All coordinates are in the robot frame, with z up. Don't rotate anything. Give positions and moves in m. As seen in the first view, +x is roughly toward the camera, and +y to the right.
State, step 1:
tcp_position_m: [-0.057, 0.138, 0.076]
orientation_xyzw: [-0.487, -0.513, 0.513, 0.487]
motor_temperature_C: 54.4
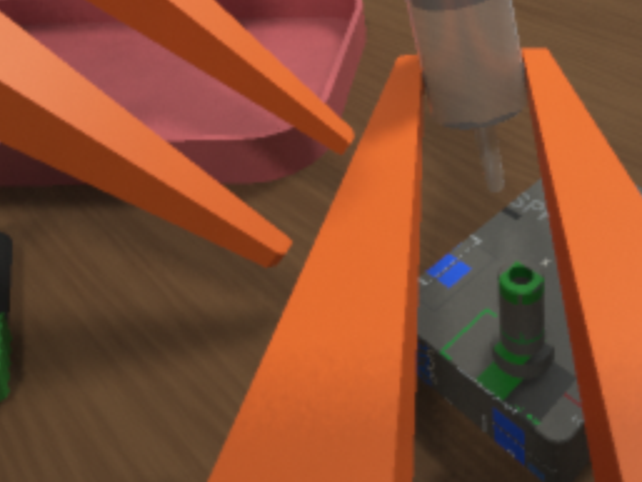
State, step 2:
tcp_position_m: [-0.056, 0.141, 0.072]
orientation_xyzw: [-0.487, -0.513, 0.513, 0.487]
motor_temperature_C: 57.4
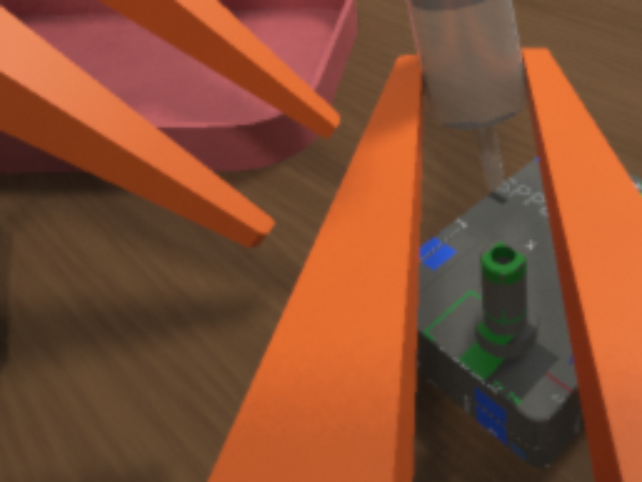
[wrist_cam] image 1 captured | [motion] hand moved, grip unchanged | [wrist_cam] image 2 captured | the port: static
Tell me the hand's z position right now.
0.072 m
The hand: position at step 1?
[-0.057, 0.138, 0.076]
